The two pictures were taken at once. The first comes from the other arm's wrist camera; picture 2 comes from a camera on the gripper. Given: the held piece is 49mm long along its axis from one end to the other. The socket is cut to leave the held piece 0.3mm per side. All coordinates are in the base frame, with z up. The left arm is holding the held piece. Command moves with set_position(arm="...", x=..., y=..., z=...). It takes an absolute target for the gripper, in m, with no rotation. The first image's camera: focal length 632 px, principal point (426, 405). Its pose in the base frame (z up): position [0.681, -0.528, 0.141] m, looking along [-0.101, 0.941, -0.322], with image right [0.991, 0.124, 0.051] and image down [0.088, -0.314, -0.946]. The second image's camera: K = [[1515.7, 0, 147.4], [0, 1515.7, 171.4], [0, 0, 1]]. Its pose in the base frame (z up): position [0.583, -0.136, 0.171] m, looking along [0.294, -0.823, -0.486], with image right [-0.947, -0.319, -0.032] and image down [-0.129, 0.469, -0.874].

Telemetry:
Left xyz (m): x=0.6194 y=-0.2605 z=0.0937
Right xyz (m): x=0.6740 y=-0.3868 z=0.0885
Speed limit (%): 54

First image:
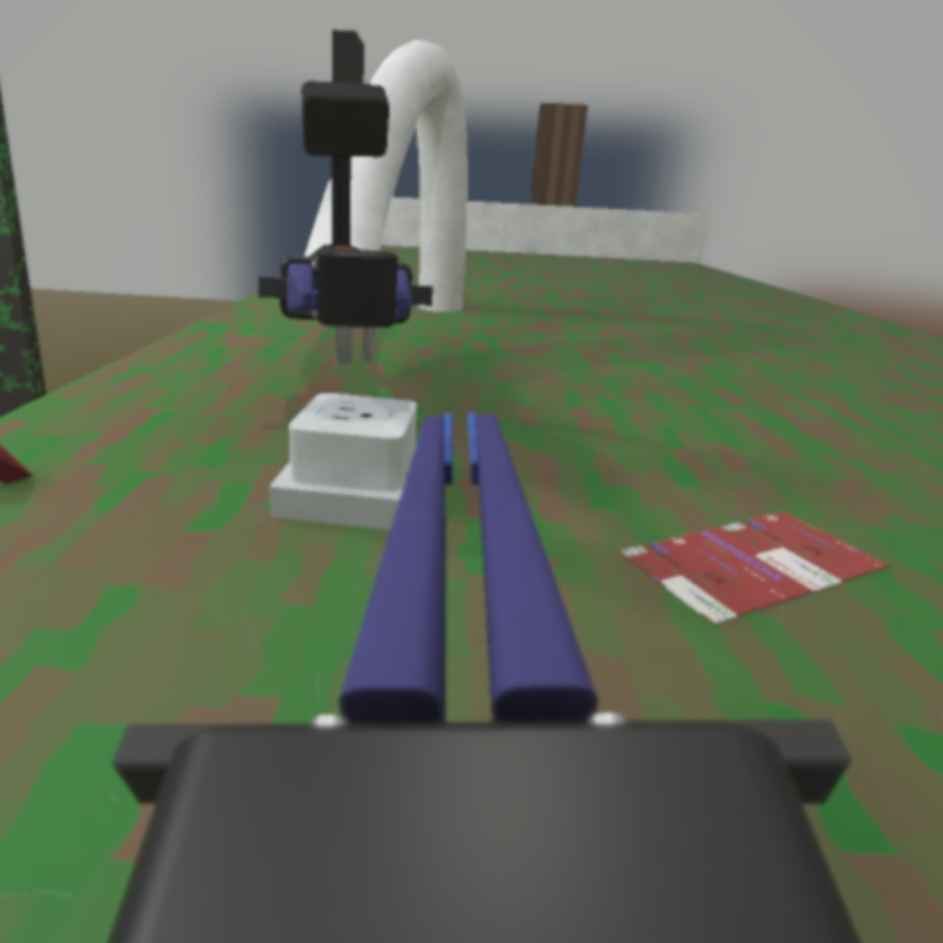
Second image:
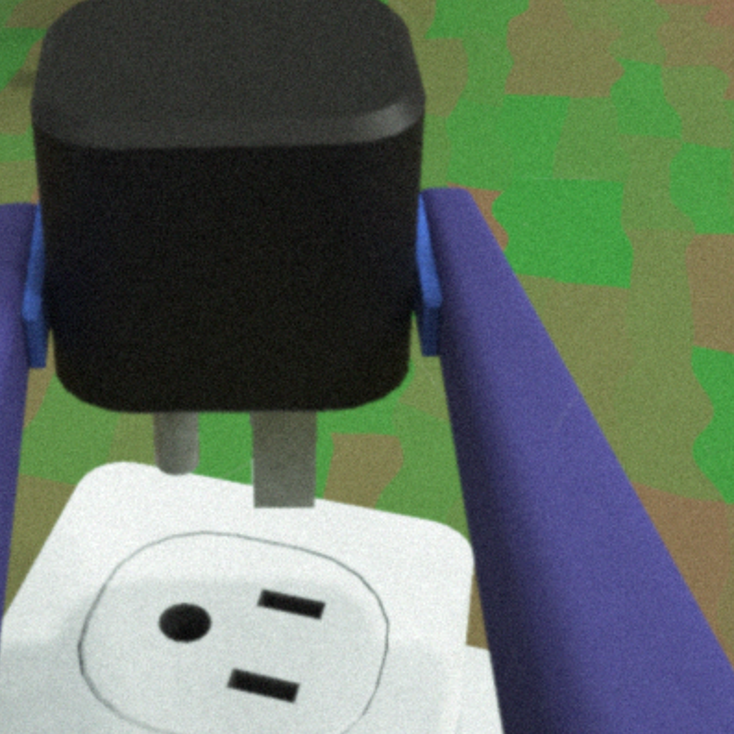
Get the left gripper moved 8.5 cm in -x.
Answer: set_position(arm="left", x=0.5344, y=-0.2605, z=0.0937)
